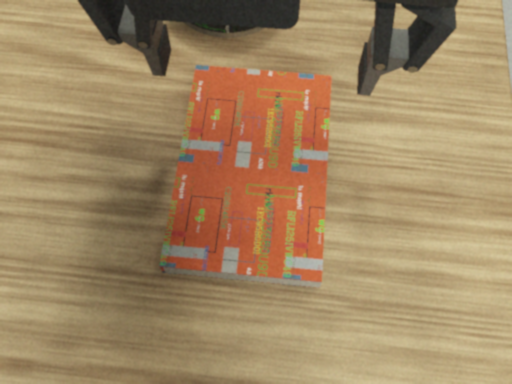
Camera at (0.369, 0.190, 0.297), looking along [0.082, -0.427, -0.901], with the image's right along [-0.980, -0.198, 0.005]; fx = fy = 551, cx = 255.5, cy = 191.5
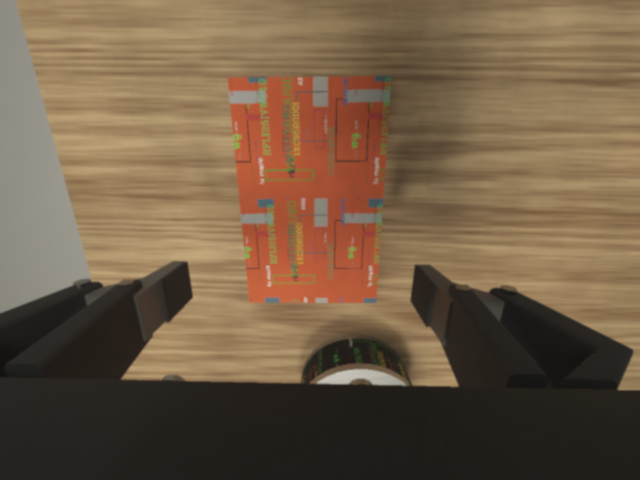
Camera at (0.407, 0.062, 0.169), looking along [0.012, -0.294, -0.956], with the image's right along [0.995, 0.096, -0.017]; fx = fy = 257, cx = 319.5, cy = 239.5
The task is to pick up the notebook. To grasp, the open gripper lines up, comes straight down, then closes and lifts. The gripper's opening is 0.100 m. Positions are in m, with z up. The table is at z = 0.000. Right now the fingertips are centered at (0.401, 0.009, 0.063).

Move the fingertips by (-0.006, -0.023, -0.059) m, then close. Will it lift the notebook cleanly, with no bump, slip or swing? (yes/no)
no

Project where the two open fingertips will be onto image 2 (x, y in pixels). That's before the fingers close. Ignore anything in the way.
(225, 270) and (368, 272)

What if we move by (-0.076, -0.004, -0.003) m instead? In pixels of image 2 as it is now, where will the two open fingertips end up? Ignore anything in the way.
(31, 268) and (245, 271)

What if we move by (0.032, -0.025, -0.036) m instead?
(273, 296) and (436, 298)

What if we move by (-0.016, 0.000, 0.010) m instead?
(140, 286) and (381, 290)

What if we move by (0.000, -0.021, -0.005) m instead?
(198, 313) and (400, 316)
